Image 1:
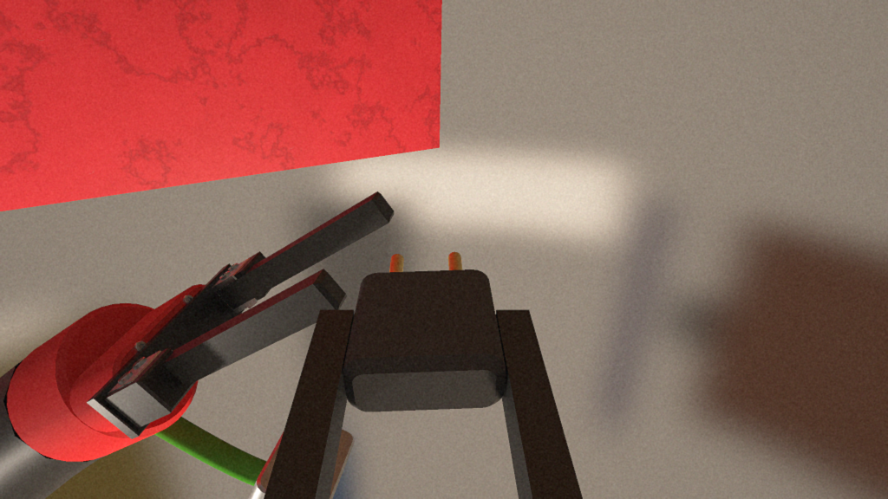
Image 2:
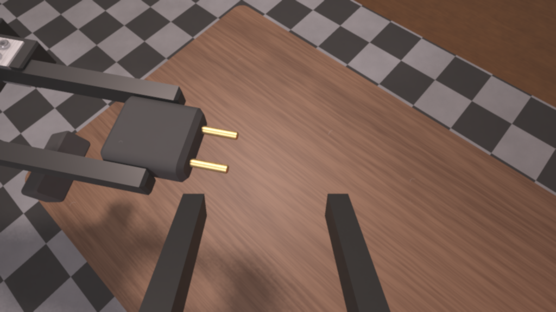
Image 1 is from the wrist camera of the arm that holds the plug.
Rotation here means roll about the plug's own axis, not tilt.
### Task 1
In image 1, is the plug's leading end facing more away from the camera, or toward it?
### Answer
away

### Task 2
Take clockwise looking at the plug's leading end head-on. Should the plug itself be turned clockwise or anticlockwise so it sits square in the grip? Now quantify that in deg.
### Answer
anticlockwise, 2.7°
